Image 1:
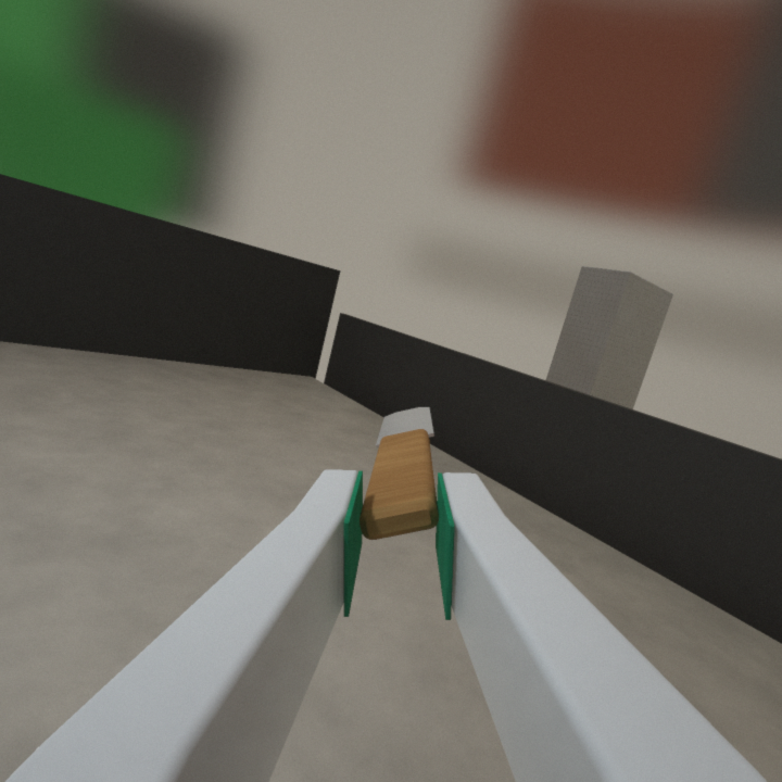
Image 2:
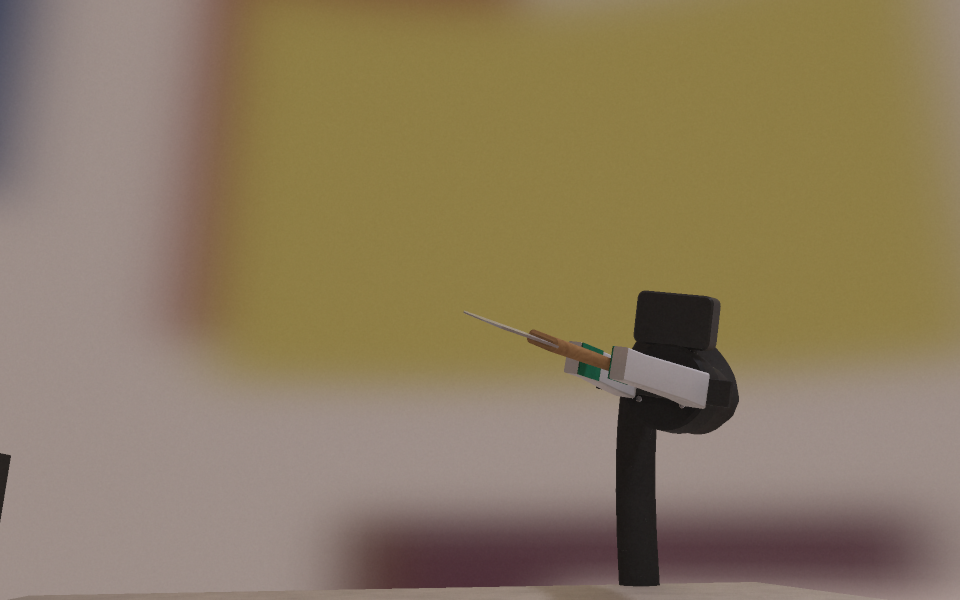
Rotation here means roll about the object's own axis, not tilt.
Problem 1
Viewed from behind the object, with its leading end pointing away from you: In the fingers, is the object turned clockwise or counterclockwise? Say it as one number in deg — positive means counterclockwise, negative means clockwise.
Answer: 14
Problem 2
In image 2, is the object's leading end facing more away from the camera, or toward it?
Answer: Toward
